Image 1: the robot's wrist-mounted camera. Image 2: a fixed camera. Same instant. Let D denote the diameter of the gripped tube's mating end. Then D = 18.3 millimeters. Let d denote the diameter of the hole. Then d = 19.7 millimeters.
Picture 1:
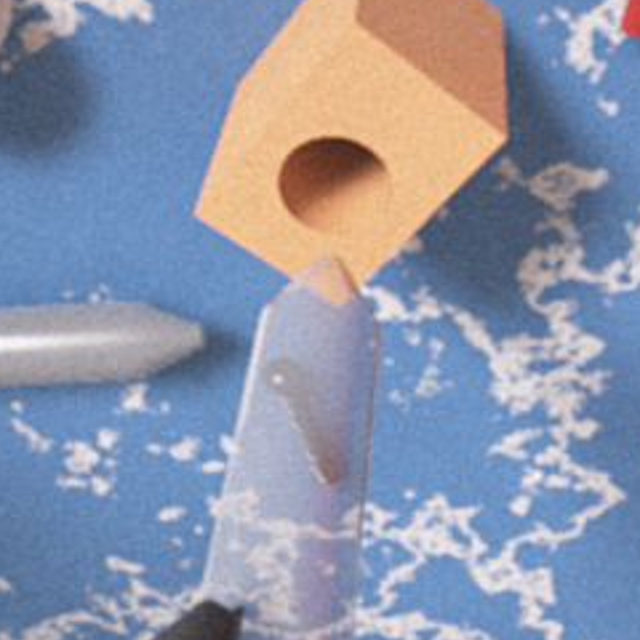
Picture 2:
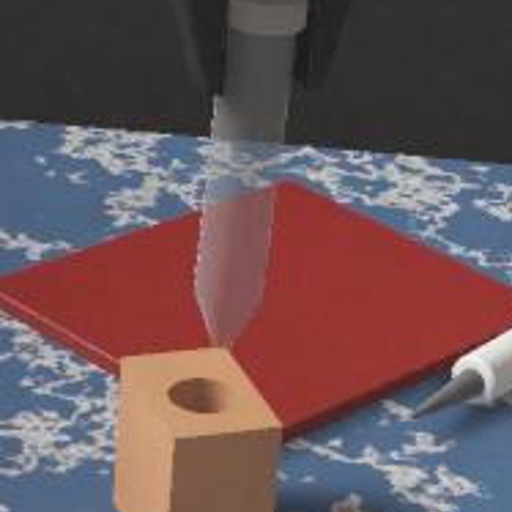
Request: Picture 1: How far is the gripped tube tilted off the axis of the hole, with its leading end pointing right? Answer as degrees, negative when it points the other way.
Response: 0
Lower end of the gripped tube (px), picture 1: (330, 265)
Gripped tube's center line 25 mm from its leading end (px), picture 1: (314, 372)
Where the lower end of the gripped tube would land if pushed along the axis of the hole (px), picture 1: (340, 208)
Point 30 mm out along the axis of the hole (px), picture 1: (316, 294)
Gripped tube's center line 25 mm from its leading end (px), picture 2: (231, 263)
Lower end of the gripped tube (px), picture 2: (221, 345)
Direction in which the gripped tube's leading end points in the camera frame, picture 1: [0.07, -0.67, 0.74]
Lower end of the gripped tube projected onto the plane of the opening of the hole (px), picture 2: (217, 399)

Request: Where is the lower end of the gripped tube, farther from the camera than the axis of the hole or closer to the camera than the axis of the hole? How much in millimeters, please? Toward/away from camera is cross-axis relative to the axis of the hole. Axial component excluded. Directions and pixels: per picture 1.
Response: 3.9 mm farther

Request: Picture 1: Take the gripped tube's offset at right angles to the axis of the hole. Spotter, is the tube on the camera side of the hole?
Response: No
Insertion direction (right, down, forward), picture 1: [0.07, -0.64, 0.77]
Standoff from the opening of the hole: 16.8 mm

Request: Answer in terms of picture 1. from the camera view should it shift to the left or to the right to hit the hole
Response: to the left

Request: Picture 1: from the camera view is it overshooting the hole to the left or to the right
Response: to the right
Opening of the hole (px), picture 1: (335, 187)
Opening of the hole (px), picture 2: (203, 395)
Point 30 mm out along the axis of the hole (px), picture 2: (210, 298)

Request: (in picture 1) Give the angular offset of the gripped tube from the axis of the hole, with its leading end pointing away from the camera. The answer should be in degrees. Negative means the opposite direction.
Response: -2

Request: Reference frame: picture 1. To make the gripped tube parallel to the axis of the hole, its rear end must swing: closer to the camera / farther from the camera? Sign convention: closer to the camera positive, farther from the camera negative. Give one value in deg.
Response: 2

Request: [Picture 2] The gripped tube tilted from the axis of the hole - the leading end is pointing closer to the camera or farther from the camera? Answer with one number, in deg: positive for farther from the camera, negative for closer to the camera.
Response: 1

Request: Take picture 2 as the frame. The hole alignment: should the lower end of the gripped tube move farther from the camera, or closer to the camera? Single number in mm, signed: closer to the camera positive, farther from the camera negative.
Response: -1.4

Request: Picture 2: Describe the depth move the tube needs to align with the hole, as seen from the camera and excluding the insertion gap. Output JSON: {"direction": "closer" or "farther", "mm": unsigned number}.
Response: {"direction": "farther", "mm": 1.4}
